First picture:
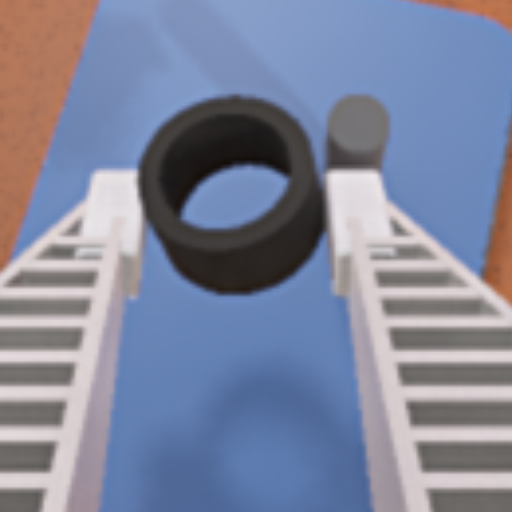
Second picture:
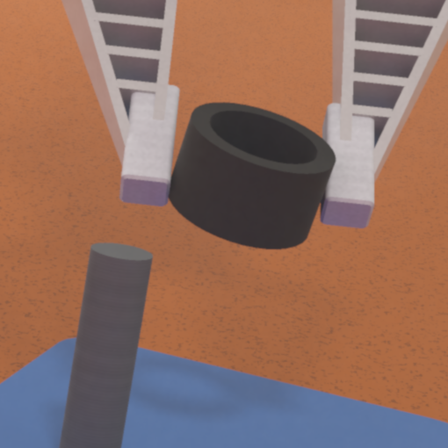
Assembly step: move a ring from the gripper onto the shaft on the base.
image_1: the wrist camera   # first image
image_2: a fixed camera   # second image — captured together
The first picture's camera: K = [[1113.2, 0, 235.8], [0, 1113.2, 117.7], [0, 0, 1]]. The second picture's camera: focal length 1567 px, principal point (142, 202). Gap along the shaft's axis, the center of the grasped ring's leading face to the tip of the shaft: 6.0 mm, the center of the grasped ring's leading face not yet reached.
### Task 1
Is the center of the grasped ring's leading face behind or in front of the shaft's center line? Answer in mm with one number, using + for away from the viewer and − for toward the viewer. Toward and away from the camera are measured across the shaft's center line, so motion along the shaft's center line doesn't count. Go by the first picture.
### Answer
-18.4
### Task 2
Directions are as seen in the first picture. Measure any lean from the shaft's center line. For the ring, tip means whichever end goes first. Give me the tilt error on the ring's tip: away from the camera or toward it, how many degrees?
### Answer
Toward the camera, 13.3°
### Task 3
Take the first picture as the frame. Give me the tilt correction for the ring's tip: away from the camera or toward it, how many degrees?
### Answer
Away from the camera, 13.3°
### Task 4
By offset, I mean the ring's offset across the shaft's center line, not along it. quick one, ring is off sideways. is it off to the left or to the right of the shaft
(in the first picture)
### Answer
to the left
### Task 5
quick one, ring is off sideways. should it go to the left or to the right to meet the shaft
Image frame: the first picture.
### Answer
to the right
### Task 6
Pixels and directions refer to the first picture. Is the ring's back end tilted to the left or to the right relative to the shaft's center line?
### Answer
left
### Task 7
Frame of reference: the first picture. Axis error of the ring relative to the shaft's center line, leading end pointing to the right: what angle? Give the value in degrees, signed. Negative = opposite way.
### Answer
7.9
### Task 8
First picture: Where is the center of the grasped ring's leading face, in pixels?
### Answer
(242, 219)
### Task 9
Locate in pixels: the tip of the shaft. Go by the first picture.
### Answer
(358, 122)
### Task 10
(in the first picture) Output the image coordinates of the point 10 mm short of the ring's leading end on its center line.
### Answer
(230, 186)
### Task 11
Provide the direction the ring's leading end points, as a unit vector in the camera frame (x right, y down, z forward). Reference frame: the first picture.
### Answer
[0.18, 0.56, 0.81]
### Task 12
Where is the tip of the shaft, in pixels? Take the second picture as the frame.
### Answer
(121, 251)
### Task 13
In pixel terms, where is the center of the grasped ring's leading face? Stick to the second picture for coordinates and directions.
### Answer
(237, 211)
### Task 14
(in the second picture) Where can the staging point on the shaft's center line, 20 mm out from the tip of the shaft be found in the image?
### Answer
(141, 132)
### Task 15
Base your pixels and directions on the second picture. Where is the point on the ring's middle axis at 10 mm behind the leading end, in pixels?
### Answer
(255, 161)
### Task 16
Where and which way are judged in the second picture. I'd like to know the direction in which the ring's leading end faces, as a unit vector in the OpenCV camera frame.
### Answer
[-0.27, 0.86, 0.42]
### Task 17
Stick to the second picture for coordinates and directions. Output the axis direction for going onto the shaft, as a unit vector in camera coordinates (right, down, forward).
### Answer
[-0.16, 0.97, 0.20]
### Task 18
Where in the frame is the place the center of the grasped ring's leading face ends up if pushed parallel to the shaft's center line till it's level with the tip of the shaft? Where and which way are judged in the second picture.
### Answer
(231, 245)
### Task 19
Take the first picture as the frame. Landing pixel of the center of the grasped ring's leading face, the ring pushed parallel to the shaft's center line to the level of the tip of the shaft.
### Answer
(244, 230)
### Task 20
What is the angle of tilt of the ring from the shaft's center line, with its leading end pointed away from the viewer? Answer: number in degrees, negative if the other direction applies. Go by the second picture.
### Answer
13.3
